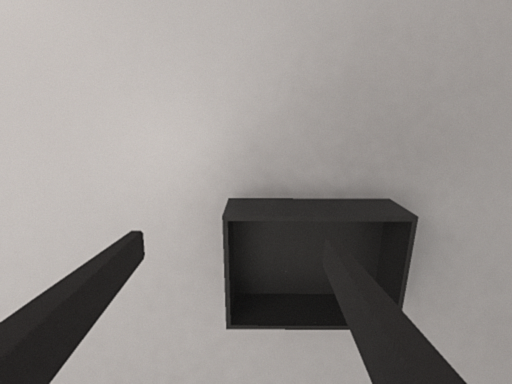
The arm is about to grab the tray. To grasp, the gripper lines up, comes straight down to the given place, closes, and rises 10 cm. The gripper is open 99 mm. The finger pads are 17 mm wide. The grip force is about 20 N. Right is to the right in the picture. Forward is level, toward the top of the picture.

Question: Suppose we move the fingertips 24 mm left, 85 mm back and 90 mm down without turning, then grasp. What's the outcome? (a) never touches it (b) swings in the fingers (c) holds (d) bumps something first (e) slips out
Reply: c

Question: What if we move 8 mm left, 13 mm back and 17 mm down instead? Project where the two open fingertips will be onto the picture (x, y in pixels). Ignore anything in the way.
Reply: (144, 251) and (303, 257)

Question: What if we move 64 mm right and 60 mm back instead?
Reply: (260, 333) and (422, 339)

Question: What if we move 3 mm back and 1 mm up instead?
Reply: (143, 249) and (324, 256)

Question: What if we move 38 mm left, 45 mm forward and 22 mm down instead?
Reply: (86, 156) and (255, 163)

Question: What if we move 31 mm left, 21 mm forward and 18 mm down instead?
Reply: (100, 198) and (267, 204)

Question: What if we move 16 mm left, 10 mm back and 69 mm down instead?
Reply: (159, 216) and (282, 220)

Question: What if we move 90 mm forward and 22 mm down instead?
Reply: (141, 72) and (325, 80)

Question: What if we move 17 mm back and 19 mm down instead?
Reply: (159, 255) and (315, 261)
